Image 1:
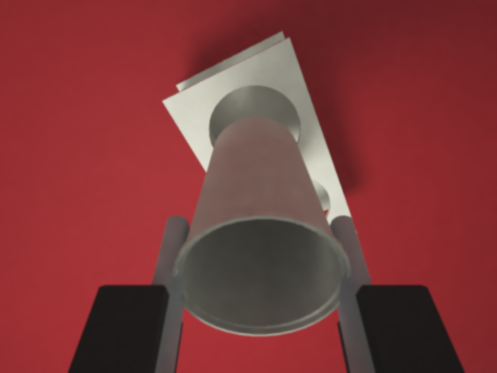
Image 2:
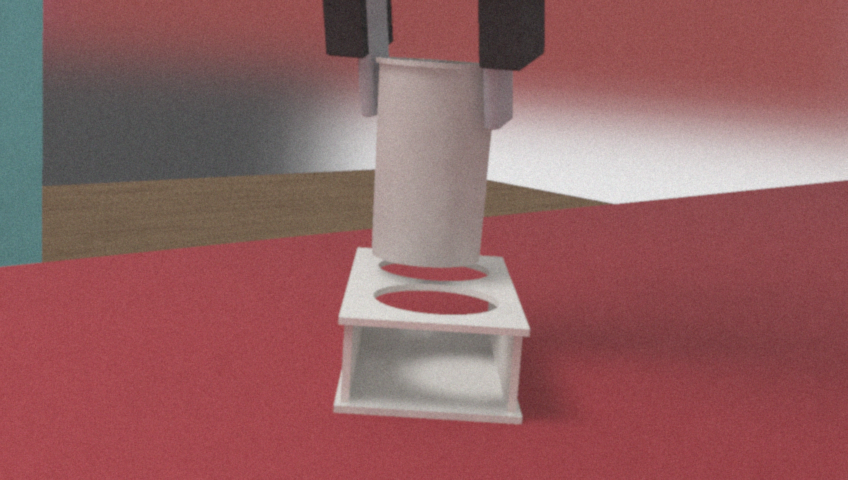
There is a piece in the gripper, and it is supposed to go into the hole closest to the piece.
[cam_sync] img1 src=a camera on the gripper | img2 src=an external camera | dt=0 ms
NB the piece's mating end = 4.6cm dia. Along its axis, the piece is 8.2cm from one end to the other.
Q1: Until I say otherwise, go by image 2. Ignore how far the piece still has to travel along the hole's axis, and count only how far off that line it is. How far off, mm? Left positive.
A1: 4.1 mm
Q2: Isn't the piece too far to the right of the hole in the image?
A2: No
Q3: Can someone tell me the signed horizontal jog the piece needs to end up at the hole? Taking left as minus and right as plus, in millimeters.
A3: +4.1 mm
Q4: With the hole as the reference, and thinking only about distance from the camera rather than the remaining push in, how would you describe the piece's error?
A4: Closer to the camera than the target
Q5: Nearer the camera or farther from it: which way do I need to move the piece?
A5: Farther from it.
